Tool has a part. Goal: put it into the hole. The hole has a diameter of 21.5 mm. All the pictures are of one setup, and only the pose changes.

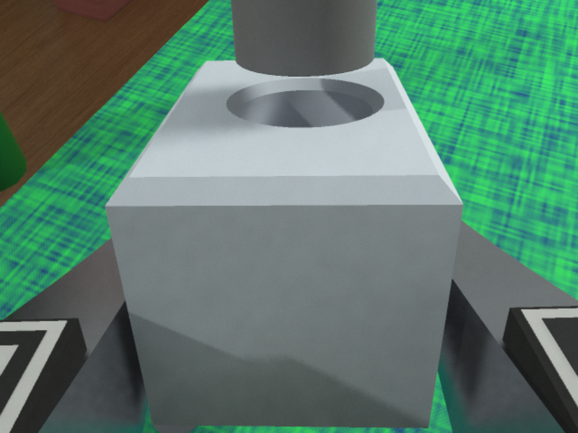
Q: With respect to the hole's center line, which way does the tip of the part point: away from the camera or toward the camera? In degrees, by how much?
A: 0 degrees
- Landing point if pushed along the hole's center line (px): x=304, y=99
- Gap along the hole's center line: 6.3 mm

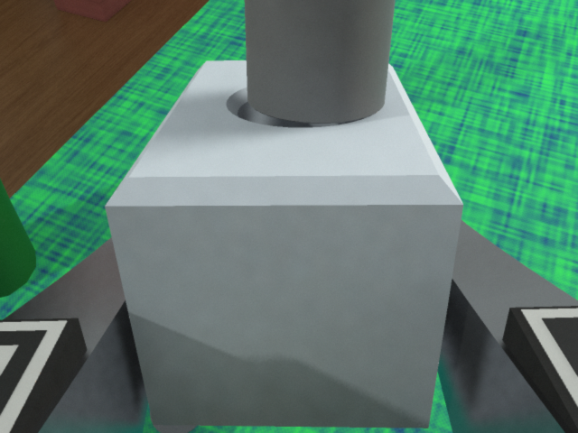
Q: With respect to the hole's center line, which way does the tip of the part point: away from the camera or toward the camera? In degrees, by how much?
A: 1 degree away
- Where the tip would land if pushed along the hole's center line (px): x=315, y=103
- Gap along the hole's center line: 0.5 mm

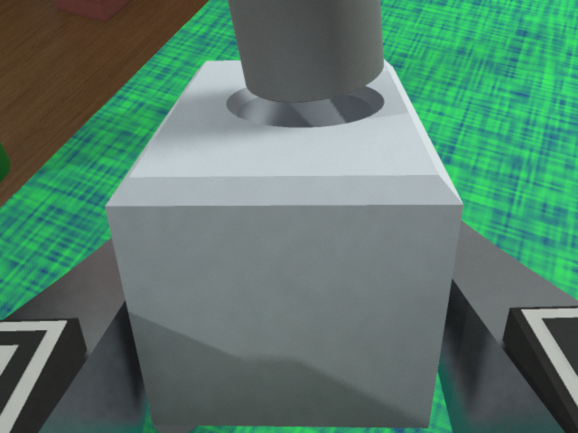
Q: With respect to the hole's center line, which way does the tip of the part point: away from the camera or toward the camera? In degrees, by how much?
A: 6 degrees away
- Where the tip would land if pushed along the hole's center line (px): x=314, y=102
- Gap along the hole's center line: 4.5 mm
